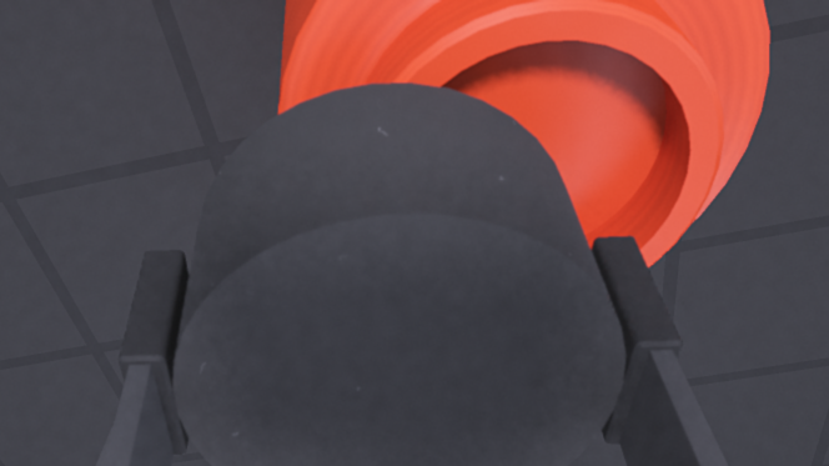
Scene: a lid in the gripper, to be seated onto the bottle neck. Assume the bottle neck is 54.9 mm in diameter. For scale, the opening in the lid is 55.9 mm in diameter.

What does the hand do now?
Shift the lid 24.4 mm right and 4.7 mm closer to the camera. Then guide it straight on.
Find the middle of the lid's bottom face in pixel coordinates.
[383, 256]
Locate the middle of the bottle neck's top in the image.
[533, 187]
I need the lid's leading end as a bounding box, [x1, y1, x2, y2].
[197, 82, 571, 383]
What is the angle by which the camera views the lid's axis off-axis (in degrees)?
38
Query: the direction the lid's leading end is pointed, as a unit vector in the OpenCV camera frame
[0.00, -0.70, 0.71]
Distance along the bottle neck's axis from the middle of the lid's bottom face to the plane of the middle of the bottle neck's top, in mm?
2.3 mm
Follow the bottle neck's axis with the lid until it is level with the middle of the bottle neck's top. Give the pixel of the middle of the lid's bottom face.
[382, 248]
